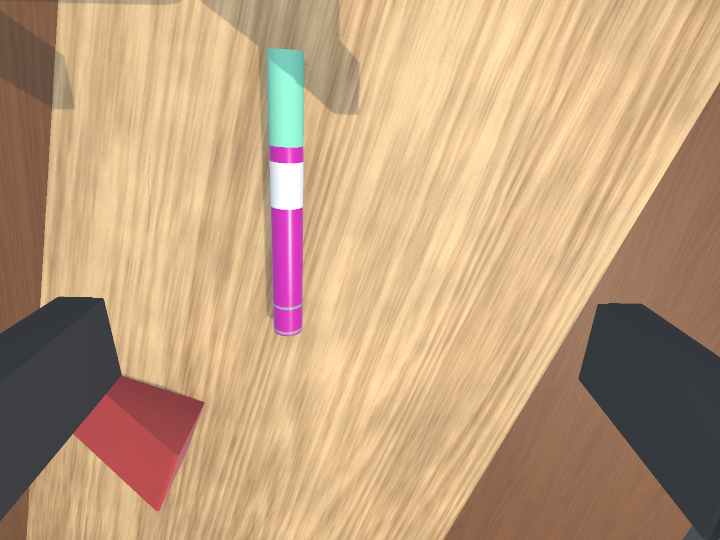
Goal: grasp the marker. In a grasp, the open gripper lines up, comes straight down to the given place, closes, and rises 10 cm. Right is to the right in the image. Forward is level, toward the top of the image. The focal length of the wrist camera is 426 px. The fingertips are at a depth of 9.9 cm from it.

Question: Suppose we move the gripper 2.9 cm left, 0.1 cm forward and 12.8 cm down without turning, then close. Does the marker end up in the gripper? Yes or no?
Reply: Yes

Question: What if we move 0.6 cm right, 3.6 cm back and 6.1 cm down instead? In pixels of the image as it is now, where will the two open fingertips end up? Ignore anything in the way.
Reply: (231, 333) and (507, 336)

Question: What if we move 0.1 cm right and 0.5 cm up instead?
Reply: (106, 348) and (600, 353)

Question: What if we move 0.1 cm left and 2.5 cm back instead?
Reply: (132, 423) and (563, 426)

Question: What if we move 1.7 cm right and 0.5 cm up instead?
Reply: (180, 348) and (672, 353)
